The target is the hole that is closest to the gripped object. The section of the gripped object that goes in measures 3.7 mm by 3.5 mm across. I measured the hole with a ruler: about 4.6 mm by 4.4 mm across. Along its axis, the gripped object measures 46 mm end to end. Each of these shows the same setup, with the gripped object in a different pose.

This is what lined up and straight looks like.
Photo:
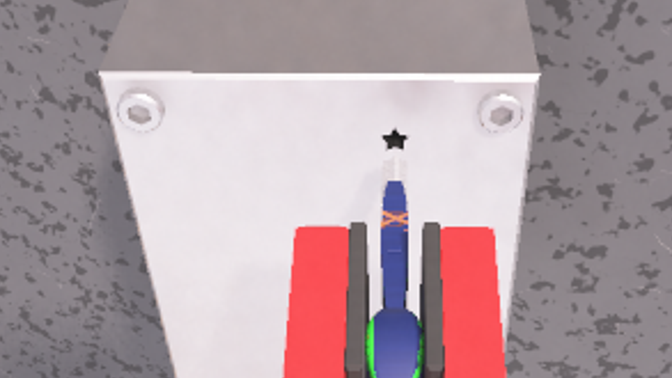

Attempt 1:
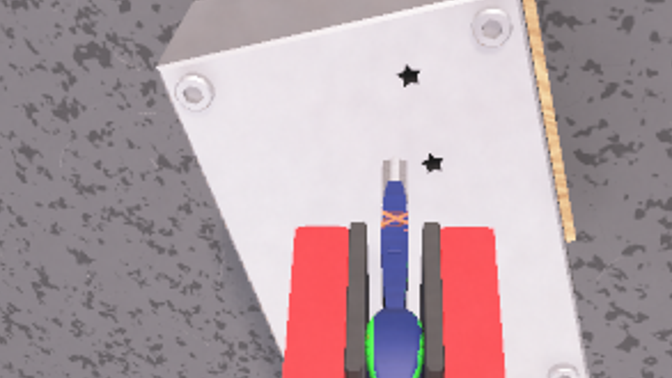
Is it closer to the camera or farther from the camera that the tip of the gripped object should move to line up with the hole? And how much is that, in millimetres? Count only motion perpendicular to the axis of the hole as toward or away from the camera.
Closer, 0.4 mm
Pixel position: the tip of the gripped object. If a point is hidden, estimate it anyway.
[394, 163]
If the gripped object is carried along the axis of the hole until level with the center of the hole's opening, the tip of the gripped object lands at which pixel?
[401, 77]
